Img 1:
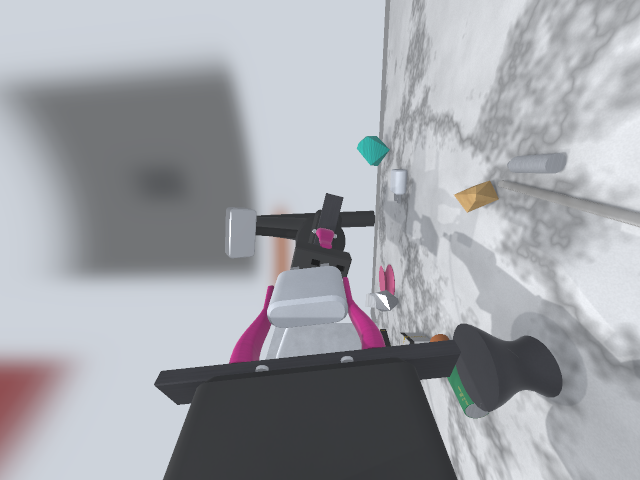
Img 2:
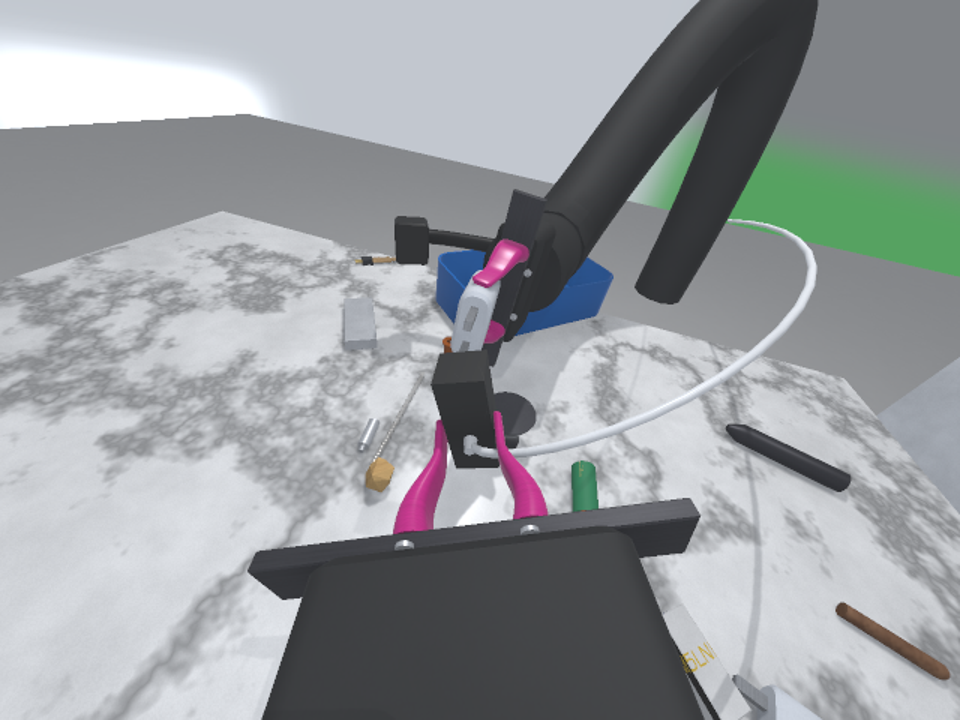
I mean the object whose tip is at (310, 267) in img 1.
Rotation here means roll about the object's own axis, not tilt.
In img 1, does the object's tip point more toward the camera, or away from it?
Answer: Away
